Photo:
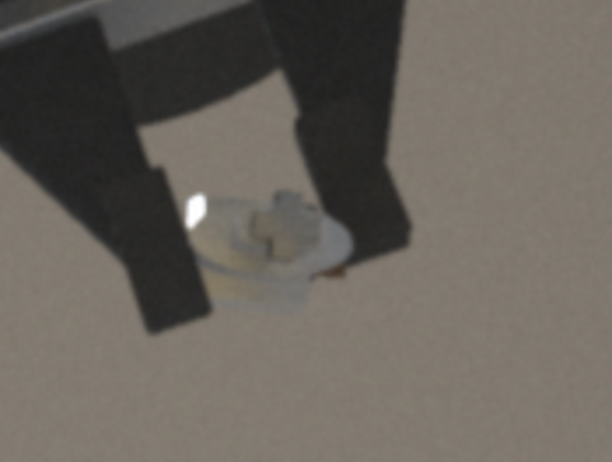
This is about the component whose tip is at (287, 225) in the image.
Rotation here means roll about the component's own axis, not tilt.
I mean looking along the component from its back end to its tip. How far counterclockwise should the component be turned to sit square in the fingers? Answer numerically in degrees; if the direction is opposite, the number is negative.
-24.1
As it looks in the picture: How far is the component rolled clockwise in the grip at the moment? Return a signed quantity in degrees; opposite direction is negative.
24.1
